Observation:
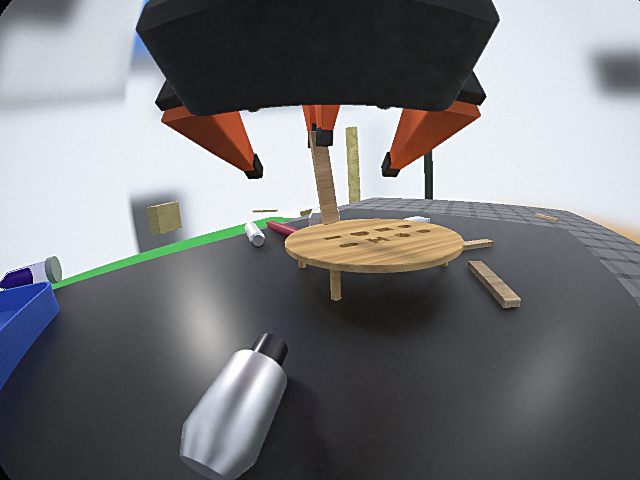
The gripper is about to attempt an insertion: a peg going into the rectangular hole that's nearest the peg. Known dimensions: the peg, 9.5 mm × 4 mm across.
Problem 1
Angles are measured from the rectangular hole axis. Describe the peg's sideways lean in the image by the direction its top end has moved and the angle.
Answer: Left, 6°
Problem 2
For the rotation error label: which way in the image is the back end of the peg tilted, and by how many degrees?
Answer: Left, 6°
